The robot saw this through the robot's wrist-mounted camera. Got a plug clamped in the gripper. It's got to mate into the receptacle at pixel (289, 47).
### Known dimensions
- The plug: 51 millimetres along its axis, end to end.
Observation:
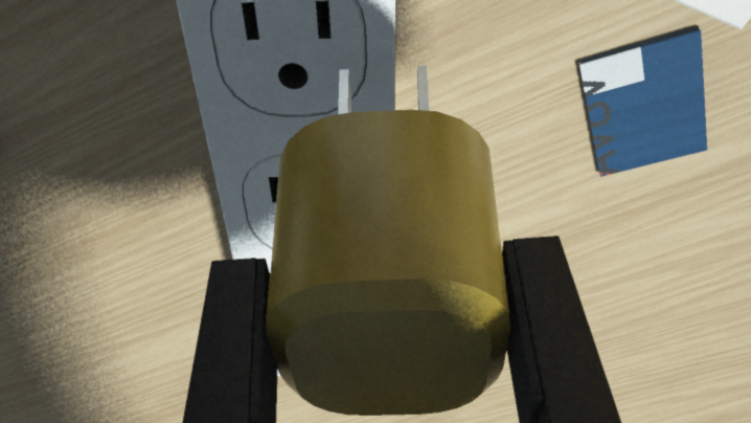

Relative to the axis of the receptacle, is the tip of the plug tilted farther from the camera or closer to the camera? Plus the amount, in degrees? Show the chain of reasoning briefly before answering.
If it were straight, the plug would be seen about 34° from end-on
It's seen about 43° from end-on
Its back end leans 43 - 34 = 9° farther from the camera, so its tip points closer to the camera
Answer: closer, 9°
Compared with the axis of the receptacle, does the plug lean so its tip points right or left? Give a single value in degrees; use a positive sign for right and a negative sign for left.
-2
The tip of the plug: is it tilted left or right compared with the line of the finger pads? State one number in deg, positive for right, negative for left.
3
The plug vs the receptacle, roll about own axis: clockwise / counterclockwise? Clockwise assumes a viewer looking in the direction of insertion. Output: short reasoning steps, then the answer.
Across its tip, its midline runs from (343, 106) to (426, 102)
Matched to the receptacle, that would run from (343, 105) to (426, 103)
So it's rolled about 2° counterclockwise
Answer: counterclockwise
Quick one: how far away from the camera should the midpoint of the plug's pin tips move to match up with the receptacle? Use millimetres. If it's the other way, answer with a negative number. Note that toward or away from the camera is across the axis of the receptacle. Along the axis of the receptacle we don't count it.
-2.5
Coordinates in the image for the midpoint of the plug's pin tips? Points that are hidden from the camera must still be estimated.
(385, 104)
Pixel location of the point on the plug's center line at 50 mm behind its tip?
(389, 360)
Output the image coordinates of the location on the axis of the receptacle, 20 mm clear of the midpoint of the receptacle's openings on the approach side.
(279, 113)
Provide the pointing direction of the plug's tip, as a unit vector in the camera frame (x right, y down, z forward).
[0.01, -0.83, 0.56]
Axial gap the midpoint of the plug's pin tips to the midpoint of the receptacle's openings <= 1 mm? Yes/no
no
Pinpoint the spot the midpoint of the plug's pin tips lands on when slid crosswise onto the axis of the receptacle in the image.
(284, 82)
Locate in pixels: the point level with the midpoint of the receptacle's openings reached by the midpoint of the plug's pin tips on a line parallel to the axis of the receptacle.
(385, 68)
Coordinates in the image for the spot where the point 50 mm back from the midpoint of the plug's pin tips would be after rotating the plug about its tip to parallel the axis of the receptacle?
(384, 329)
